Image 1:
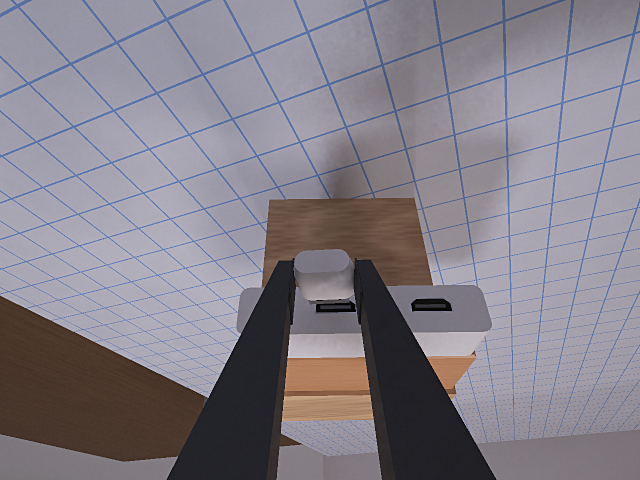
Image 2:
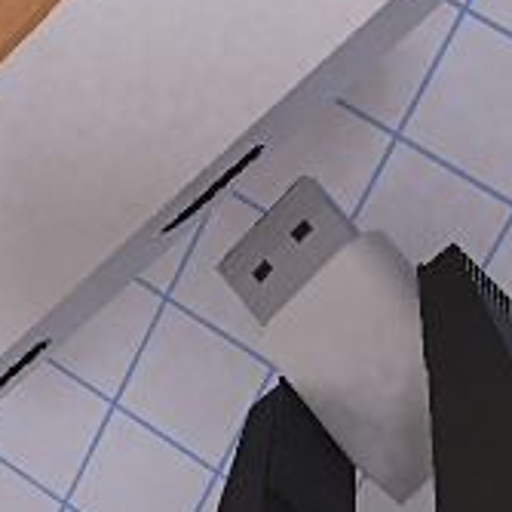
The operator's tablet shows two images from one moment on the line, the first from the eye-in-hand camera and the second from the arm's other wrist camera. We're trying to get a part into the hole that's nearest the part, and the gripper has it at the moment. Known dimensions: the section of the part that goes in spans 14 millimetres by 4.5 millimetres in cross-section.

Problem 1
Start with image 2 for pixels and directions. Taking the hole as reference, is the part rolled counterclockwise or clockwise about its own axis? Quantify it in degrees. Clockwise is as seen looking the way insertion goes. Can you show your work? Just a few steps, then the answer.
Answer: Across its tip, its midline runs from (225, 265) to (311, 175)
Matched to the hole, that would run from (225, 265) to (310, 175)
So it's rolled about 0°
Answer: 0°

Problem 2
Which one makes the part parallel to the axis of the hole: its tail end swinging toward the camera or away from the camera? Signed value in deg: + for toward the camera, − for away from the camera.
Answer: -12

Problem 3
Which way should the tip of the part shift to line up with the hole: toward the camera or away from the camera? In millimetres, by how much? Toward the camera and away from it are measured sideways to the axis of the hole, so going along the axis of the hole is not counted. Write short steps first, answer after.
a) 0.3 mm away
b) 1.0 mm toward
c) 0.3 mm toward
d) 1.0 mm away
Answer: Image 2: tip at (267, 221), hole at (215, 188)
Image 1: tip at (329, 297), hole at (335, 306)
Let g be the gap along the axis, d the offset away from image 2's camera, and s the offset to the right in image 2
s ≈ 2.2 mm
In image 2 it looks 6.1 mm out along the axis: 0.98 g + 0.18 d = 6.1
In image 1 it looks 2.8 mm out along the axis: 0.48 g + 0.84 d + 0.26 s = 2.8
Solving: g = 6.4 mm, d = -1.0 mm
Answer: d
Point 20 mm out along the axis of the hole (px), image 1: (337, 276)
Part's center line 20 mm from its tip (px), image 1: (324, 276)
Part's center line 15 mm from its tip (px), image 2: (354, 328)
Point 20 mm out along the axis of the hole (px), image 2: (331, 335)
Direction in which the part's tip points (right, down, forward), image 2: [-0.62, -0.74, 0.26]
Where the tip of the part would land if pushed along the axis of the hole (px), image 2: (230, 174)
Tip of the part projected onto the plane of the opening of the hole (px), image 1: (329, 306)

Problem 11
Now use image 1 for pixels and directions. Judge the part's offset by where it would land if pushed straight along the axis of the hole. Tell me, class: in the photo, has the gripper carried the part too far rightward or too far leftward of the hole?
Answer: It has carried it too far leftward.

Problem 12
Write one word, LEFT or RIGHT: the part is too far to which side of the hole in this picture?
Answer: LEFT
